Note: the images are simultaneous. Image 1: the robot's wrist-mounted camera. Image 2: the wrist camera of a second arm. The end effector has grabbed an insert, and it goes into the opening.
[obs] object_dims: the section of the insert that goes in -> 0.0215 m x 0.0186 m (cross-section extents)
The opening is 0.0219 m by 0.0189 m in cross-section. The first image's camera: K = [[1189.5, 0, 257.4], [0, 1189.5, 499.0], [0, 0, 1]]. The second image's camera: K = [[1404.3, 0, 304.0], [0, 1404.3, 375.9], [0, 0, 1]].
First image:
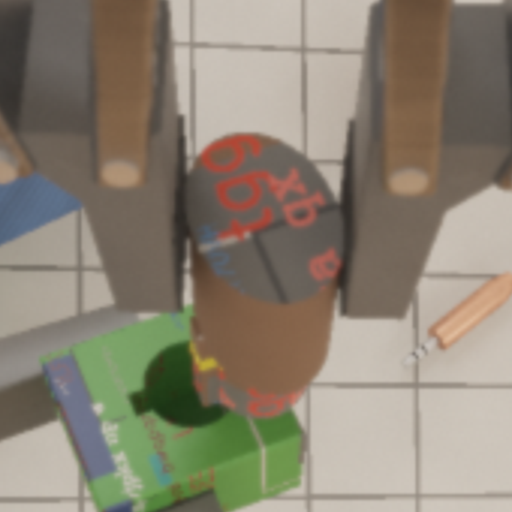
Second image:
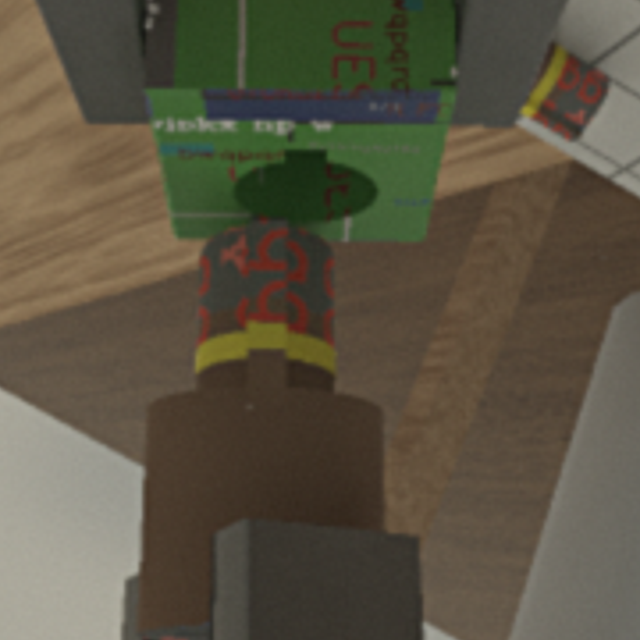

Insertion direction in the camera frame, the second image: [0.01, -0.95, 0.31]
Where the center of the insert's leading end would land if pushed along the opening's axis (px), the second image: (267, 230)
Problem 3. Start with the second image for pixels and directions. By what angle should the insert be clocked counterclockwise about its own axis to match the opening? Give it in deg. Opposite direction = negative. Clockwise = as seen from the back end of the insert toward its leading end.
+1.8
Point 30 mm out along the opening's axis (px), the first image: (184, 303)
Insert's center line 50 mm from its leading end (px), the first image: (263, 225)
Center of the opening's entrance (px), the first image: (191, 383)
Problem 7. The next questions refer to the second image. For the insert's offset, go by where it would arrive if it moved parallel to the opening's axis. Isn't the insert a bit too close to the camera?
No
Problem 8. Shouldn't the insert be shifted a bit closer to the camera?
Yes
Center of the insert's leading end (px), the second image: (267, 251)
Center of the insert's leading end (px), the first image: (259, 376)
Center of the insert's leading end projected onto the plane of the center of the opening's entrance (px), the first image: (259, 384)
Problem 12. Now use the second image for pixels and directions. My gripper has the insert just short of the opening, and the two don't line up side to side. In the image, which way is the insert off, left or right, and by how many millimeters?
Left, 5 mm
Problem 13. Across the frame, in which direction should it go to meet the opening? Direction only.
right
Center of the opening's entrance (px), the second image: (305, 193)
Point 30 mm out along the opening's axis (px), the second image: (304, 414)
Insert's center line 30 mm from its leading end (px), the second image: (264, 462)
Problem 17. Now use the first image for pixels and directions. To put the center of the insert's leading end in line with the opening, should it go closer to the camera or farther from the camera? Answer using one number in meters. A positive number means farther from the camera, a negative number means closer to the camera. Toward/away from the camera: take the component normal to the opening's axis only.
+0.001
